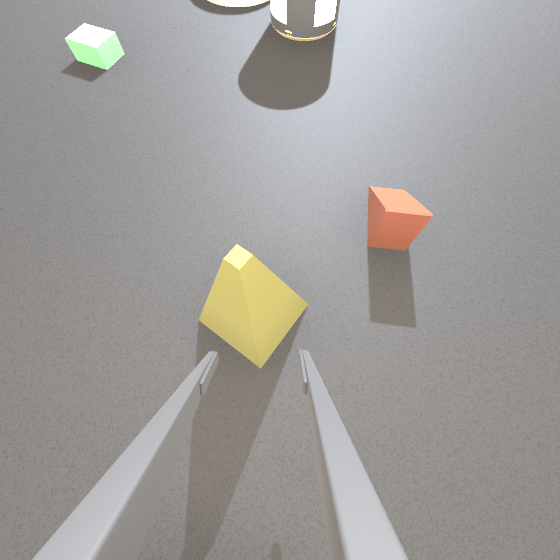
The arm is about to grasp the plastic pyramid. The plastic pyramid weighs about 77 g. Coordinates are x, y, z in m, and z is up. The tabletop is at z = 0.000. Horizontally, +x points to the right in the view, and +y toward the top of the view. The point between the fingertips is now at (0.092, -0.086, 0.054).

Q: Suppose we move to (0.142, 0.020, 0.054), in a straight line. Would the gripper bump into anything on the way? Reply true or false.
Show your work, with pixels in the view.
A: Path of the gripper's tip: (258, 355) to (349, 173)
Height above the table: 0.054 m to 0.054 m
After 0.025 m, a finger hits the plastic pyramid at (244, 303).
Answer: true
